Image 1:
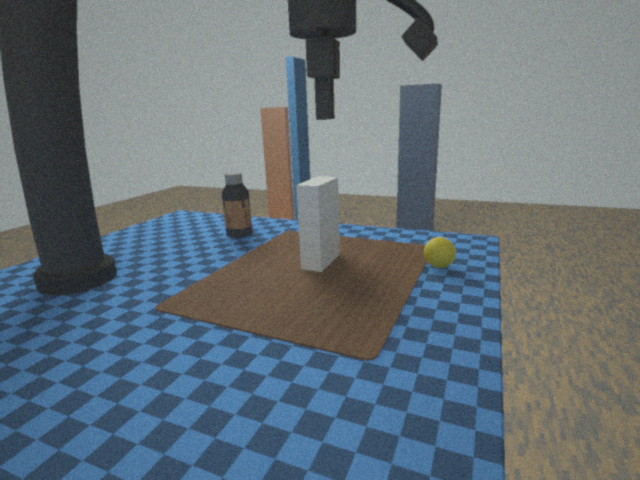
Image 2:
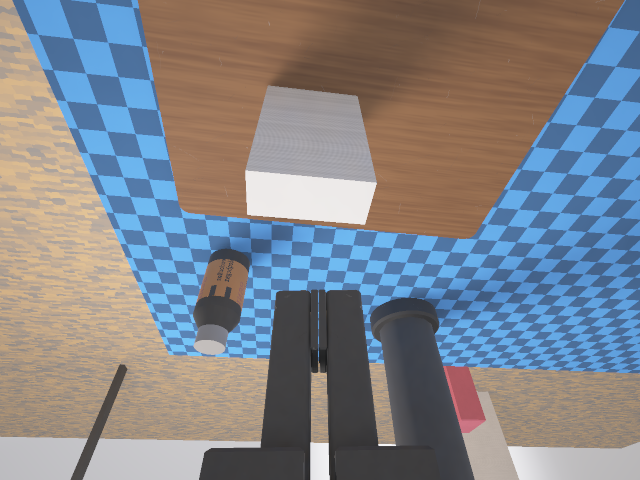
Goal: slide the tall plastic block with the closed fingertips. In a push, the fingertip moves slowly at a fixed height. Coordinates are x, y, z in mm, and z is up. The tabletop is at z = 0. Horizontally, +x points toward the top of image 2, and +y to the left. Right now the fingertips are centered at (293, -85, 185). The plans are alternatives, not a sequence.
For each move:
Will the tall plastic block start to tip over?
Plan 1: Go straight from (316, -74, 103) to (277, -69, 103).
Yes
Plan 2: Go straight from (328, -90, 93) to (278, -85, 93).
Yes
